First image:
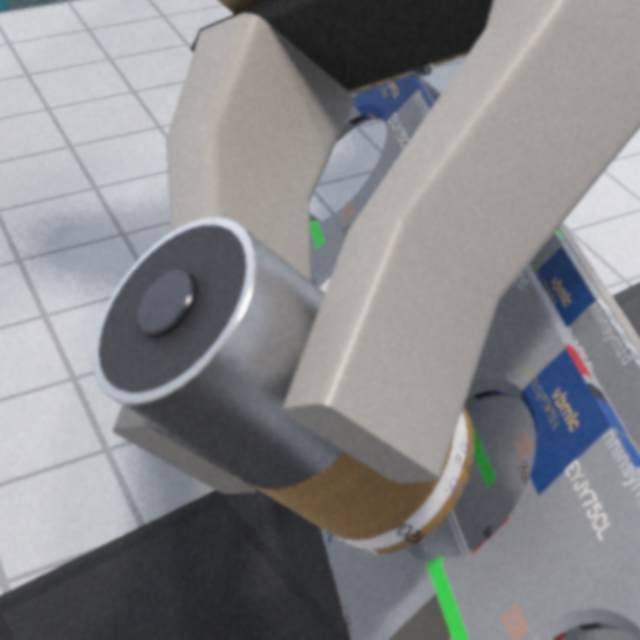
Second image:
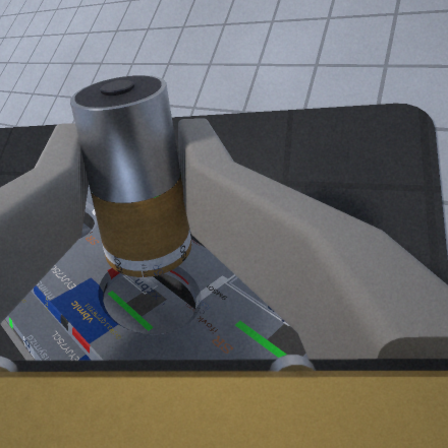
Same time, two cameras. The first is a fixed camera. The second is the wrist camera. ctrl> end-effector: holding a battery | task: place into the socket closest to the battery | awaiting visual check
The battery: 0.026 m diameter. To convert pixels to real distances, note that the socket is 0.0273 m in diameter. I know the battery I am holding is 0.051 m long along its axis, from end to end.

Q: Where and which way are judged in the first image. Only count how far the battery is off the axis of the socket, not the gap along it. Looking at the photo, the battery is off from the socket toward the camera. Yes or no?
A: Yes
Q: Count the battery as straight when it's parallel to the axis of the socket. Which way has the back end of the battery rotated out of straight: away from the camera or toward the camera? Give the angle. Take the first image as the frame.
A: Toward the camera, 9°
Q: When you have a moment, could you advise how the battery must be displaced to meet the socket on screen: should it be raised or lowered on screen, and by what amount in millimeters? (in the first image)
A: Raised, 4.7 mm
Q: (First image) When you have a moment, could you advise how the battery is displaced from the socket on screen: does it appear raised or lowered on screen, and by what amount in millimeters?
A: Lowered, 4.7 mm
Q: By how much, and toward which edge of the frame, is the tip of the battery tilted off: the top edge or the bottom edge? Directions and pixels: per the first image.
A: 4° toward the bottom edge
